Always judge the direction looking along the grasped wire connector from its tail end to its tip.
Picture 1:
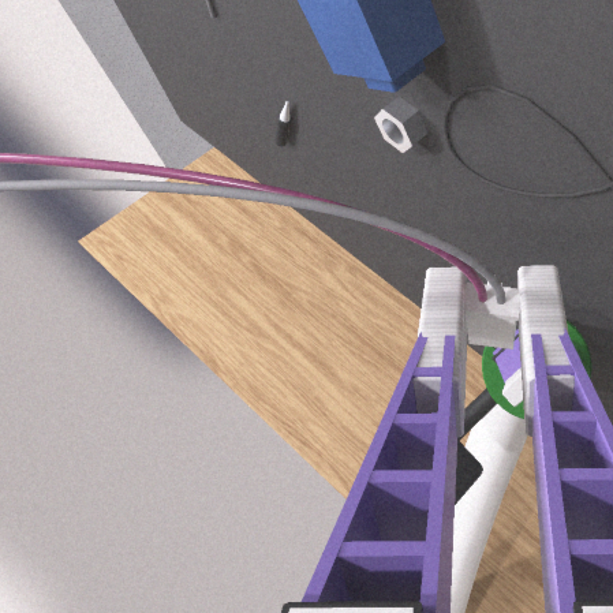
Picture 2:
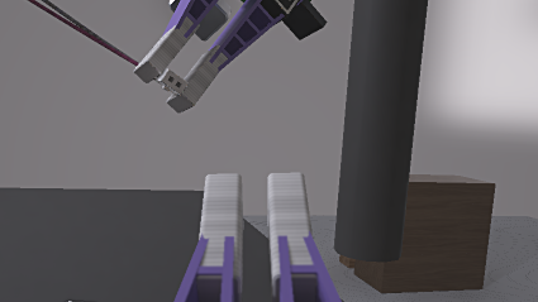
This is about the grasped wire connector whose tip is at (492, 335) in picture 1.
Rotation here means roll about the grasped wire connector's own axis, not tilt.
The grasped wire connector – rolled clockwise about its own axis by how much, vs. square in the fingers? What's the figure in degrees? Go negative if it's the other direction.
+9

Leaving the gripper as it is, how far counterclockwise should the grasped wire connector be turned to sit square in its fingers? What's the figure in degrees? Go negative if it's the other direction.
+9

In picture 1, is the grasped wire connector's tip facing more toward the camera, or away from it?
away
